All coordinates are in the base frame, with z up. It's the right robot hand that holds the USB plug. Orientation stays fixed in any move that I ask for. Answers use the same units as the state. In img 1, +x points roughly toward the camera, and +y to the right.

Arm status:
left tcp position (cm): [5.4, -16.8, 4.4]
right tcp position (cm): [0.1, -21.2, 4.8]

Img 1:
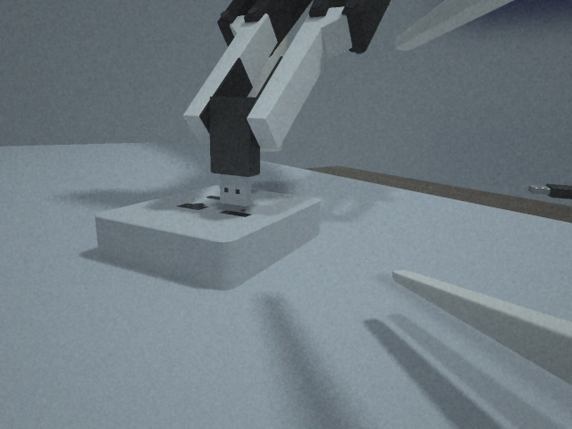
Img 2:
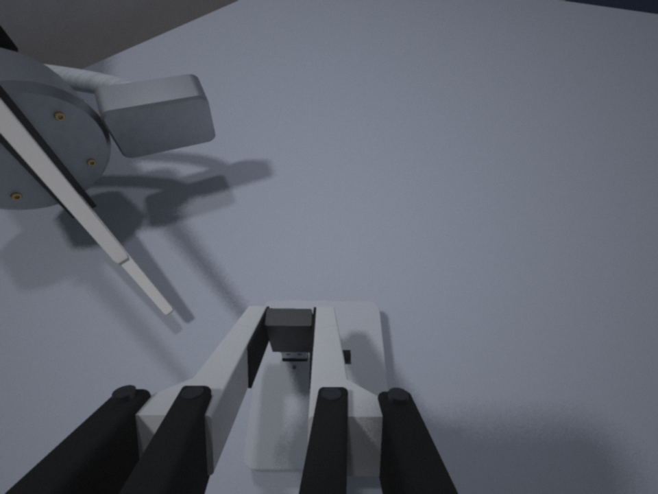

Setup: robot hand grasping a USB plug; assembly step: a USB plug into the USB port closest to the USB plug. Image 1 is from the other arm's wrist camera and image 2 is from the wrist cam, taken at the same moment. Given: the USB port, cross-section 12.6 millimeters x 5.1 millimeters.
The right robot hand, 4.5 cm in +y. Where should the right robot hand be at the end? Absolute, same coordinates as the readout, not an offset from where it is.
[0.1, -16.7, 4.8]
